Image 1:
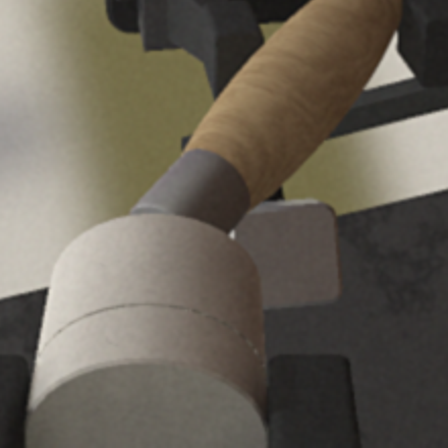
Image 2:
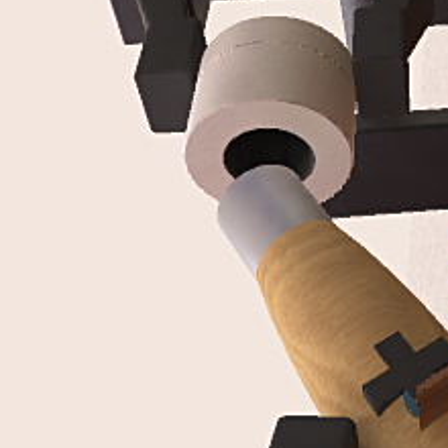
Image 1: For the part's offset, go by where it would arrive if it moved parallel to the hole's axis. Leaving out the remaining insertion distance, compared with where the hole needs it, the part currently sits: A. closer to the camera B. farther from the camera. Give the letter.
B

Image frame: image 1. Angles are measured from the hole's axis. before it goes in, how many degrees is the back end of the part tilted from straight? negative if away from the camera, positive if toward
+3°

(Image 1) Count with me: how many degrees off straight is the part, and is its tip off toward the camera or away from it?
3 degrees, away from the camera.

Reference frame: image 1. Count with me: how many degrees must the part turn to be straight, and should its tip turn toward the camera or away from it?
3 degrees, toward the camera.

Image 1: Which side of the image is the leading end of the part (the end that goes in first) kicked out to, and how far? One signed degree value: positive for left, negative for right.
31°

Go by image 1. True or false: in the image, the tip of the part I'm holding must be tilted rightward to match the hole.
True
